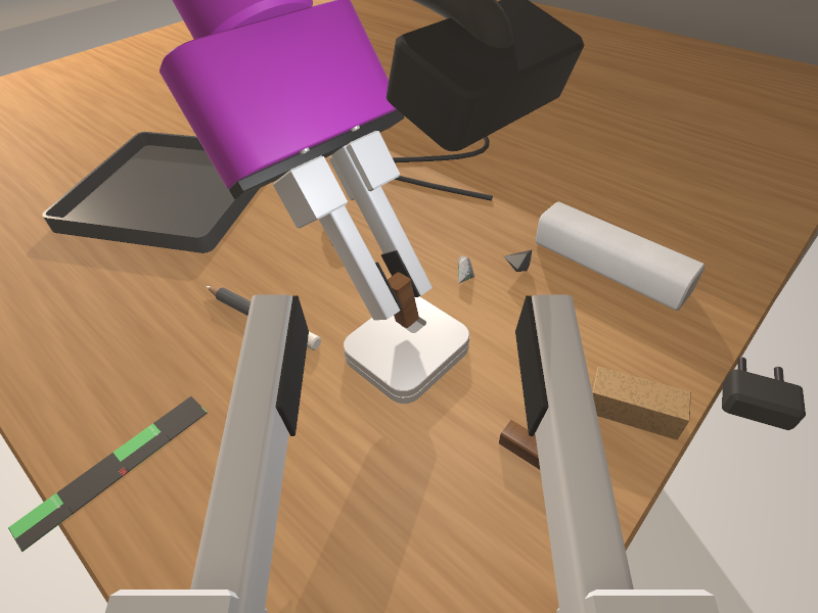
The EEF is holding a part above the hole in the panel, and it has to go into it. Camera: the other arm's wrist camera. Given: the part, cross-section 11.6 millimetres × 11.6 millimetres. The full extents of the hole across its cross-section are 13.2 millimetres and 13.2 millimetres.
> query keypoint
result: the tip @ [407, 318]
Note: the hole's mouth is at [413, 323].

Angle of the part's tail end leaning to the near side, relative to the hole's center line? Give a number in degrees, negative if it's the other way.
-1
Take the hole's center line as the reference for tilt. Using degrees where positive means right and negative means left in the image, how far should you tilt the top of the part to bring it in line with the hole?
8°
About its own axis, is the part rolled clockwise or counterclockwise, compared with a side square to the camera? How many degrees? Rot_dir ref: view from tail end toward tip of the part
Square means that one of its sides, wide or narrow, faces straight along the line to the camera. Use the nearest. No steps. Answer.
34° counterclockwise
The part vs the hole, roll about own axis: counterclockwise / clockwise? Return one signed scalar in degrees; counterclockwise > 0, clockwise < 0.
-2
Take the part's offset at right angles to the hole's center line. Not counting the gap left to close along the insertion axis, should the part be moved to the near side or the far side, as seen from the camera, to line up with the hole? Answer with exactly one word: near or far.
far
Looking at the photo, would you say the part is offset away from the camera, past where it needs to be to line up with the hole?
No
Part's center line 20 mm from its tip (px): [401, 295]
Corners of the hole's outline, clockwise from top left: [398, 323], [412, 312], [428, 322], [413, 334]
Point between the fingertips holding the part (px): [403, 303]
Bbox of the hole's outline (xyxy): [398, 312, 428, 334]
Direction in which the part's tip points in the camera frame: [0.17, 0.71, 0.69]
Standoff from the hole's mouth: 8.2 mm
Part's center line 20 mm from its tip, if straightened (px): [406, 295]
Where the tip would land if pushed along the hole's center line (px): [407, 327]
